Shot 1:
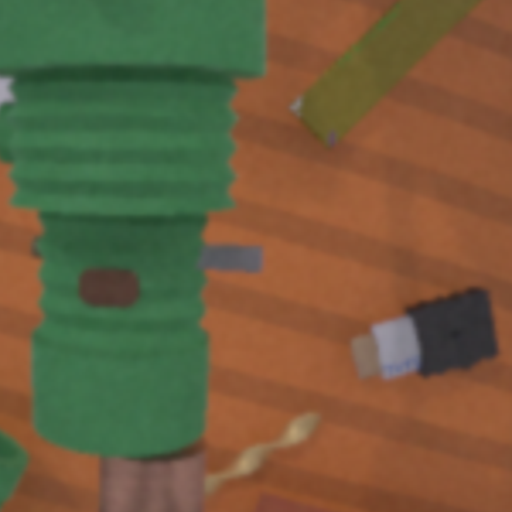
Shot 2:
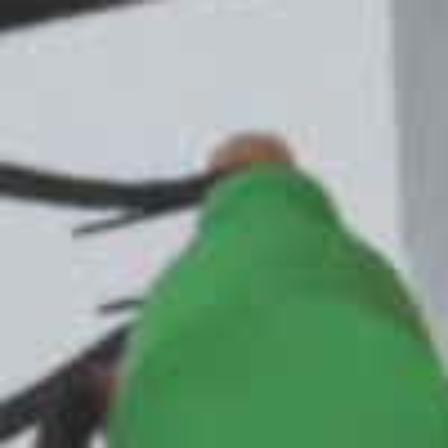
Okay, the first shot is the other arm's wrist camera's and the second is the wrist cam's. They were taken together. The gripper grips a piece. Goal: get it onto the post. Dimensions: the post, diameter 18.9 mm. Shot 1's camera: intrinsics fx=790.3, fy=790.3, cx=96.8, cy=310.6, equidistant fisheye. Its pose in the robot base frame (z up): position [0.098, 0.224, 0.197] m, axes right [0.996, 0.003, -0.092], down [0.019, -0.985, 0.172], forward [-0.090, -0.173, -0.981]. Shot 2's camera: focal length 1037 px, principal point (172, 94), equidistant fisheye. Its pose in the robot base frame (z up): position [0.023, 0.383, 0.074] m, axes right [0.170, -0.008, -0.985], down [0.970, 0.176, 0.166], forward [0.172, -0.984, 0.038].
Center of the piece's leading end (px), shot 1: (119, 423)
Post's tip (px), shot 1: (152, 442)
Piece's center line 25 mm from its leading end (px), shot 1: (121, 281)
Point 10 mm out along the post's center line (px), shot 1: (154, 386)
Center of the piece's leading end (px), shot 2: (268, 234)
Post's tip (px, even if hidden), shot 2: (266, 257)
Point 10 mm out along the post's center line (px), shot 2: (269, 273)
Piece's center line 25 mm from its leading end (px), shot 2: (271, 278)
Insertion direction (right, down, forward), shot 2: [0.02, -0.18, 0.98]
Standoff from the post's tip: 3.0 mm
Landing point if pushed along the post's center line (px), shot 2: (267, 229)
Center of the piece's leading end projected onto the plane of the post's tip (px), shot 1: (119, 439)

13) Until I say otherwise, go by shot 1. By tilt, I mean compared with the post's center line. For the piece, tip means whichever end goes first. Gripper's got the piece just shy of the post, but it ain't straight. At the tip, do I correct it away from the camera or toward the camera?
Toward

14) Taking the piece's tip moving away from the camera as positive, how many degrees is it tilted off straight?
2°

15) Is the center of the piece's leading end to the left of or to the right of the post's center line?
Left

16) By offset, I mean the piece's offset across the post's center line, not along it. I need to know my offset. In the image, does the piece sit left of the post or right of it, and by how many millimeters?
Left of it, 5.8 mm

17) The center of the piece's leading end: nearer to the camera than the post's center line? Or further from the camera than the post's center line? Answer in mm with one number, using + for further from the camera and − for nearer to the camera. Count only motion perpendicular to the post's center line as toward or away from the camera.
1.3
